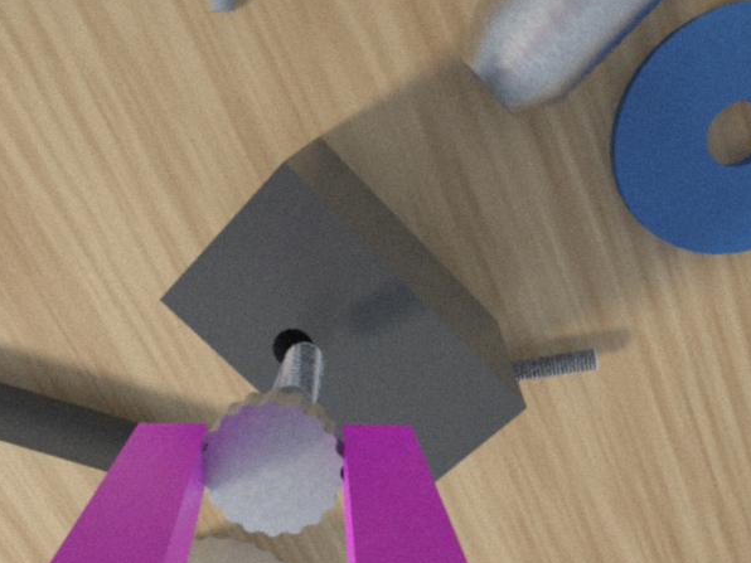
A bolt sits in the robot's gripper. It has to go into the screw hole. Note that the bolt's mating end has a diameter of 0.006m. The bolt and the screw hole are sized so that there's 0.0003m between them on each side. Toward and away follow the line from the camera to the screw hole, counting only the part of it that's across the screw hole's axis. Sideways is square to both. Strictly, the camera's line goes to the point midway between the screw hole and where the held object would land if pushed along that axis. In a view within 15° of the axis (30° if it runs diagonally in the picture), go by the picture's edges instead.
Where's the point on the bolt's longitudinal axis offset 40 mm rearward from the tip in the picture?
(275, 457)
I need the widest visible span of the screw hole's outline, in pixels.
42 px
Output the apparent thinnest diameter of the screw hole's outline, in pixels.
39 px
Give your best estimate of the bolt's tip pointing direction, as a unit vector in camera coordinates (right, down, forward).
[0.08, -0.34, 0.94]
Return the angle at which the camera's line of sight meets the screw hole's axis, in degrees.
20 degrees
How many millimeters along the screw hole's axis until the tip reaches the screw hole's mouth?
7 mm
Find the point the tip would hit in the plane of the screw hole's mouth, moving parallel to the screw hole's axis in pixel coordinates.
(310, 346)
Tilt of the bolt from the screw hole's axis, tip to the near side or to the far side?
Far side
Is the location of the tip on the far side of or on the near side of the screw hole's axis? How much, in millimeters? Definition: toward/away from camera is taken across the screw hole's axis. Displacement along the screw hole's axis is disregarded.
Near side, 1 mm
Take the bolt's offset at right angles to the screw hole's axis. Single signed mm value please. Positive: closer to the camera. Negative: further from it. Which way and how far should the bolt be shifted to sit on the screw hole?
-1
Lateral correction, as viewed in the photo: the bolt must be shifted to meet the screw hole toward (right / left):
Left
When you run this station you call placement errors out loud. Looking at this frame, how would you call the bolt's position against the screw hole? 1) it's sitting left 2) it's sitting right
2
